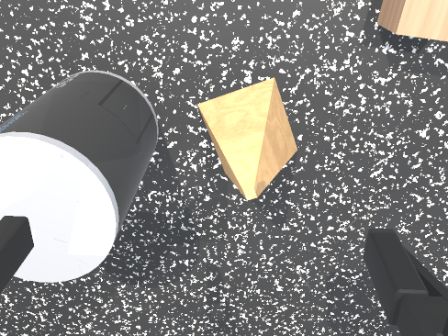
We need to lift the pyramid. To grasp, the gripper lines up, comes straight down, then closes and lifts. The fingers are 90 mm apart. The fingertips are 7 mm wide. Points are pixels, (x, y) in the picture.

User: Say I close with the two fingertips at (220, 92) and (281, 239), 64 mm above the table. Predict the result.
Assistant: It's held firmly, and lifts cleanly.
